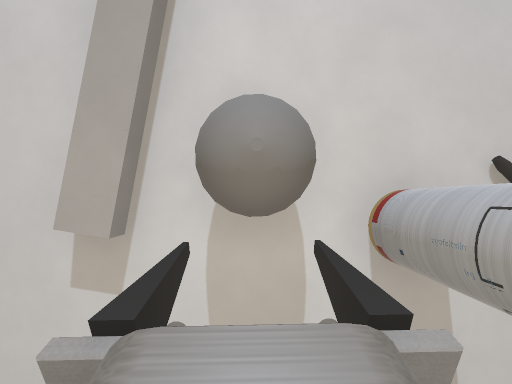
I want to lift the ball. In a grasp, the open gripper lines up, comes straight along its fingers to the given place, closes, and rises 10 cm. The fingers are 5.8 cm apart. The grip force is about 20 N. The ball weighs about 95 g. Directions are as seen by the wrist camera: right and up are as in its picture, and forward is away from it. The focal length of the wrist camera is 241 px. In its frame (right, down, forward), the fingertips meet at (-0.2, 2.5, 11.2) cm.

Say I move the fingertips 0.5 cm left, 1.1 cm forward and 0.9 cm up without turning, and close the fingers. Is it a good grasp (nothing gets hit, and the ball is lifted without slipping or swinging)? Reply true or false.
false

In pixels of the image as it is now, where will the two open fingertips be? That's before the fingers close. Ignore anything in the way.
(186, 225) and (300, 224)

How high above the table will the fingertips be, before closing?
4.7 cm

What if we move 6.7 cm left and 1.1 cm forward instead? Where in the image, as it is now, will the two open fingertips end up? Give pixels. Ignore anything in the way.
(63, 242) and (178, 241)

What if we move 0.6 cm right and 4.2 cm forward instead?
(217, 232) and (307, 231)
